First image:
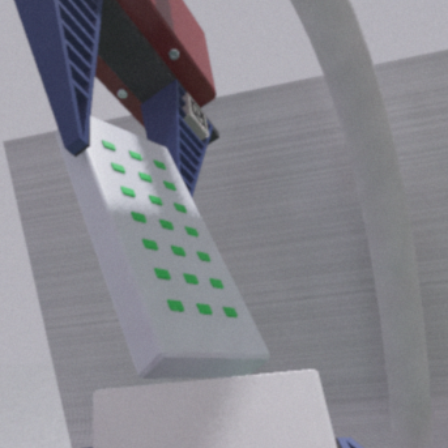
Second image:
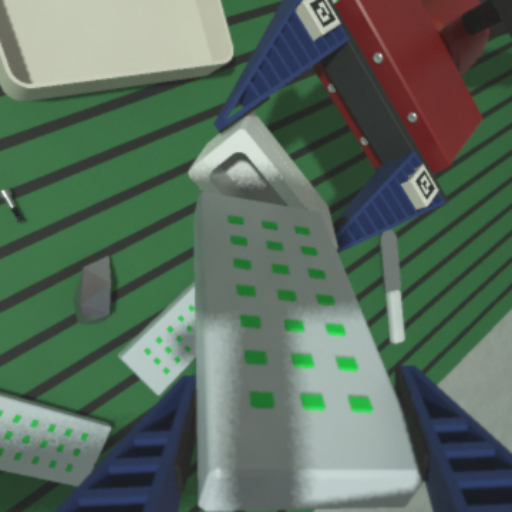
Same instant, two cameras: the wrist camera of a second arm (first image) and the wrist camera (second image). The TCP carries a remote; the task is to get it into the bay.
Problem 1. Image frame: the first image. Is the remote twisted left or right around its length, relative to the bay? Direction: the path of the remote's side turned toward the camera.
right
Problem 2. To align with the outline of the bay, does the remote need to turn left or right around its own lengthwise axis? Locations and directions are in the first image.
left
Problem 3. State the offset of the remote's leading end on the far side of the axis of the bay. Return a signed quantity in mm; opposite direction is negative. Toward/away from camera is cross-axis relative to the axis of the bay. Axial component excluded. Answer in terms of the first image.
+0.8
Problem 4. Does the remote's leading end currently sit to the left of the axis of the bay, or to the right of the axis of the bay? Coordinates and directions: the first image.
right
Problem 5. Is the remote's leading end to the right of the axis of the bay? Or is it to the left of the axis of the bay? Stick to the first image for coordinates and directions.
right
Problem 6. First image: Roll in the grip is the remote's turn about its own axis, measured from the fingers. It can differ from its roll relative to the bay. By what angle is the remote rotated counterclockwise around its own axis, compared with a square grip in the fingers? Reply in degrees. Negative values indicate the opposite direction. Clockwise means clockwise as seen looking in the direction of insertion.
-18.7
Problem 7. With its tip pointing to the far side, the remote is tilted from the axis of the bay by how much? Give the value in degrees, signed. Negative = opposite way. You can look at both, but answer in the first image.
+1.2
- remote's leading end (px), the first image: (211, 368)
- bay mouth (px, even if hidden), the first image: (206, 397)
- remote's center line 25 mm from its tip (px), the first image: (183, 301)
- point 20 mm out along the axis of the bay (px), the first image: (199, 336)
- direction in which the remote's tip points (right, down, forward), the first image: [0.37, 0.82, -0.44]
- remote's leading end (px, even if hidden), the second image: (258, 216)
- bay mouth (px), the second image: (265, 212)
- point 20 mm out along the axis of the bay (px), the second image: (263, 231)
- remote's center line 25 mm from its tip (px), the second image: (267, 256)
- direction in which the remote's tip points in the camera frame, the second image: [-0.17, -0.58, 0.80]
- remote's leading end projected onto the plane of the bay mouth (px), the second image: (260, 207)
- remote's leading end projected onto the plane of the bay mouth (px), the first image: (215, 397)
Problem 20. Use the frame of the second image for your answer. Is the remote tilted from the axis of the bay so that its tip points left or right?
left
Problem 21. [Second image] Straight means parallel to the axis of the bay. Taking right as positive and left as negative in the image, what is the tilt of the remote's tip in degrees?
-10.5°
